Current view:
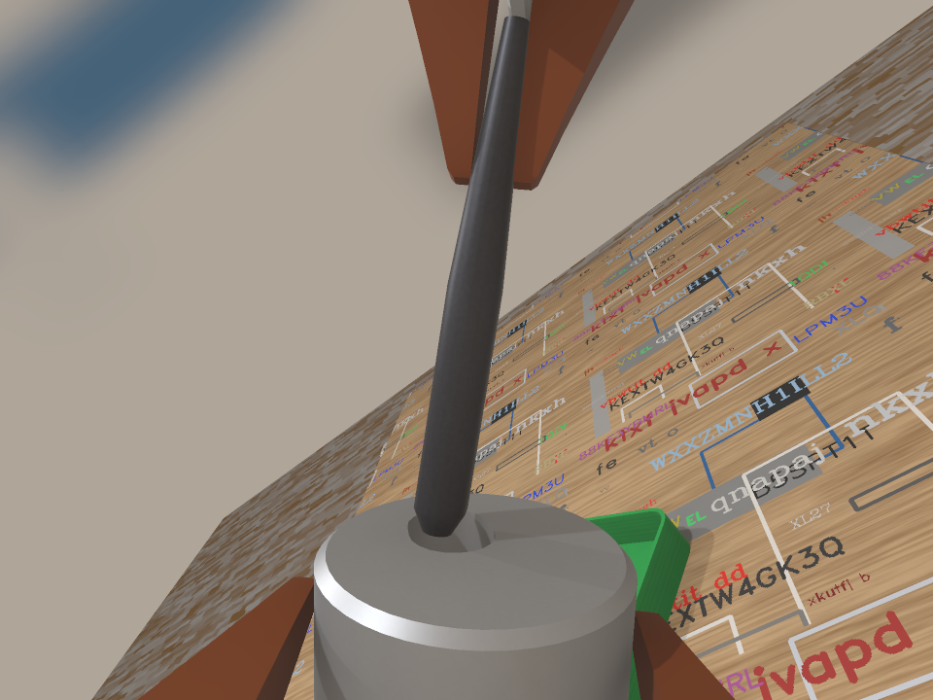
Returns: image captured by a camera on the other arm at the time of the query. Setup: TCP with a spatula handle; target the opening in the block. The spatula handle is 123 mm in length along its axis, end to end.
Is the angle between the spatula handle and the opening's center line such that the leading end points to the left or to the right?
Left

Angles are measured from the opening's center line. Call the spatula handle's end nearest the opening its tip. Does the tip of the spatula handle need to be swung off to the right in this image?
Yes.
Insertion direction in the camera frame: [-0.03, 0.99, 0.15]

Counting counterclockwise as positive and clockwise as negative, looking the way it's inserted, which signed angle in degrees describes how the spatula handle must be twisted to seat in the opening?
16°

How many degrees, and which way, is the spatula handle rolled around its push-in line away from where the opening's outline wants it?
16° clockwise.
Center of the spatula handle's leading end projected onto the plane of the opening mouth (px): (437, 530)

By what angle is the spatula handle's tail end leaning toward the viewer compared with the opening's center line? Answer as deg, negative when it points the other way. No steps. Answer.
-1

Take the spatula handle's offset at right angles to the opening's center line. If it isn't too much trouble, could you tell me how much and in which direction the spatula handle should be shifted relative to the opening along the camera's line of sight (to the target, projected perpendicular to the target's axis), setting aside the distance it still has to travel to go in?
0.7 mm away from the camera

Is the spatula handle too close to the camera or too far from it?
Too close
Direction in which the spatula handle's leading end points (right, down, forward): [-0.15, 0.98, 0.13]
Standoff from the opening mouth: 0.0005 m
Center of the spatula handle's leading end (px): (437, 528)
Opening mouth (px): (450, 529)
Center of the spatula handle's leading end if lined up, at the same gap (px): (450, 527)
